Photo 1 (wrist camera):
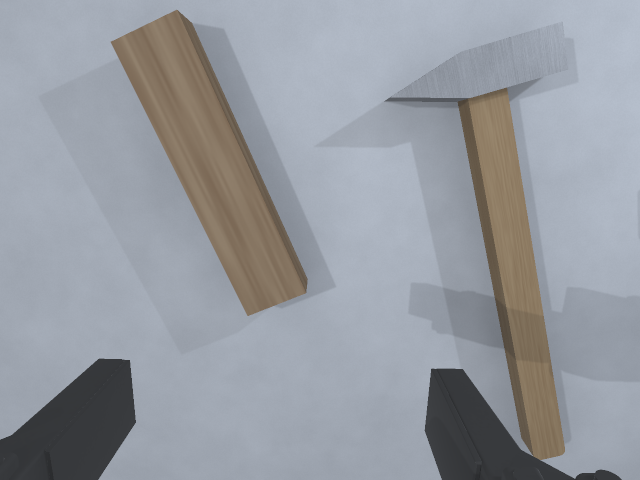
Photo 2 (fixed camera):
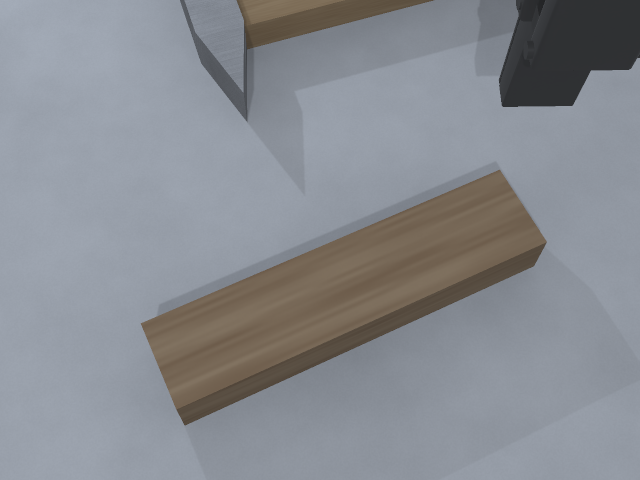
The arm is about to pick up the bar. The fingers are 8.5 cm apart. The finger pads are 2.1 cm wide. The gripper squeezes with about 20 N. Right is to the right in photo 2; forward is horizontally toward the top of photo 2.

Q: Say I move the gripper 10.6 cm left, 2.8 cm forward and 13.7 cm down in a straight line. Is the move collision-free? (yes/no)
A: no
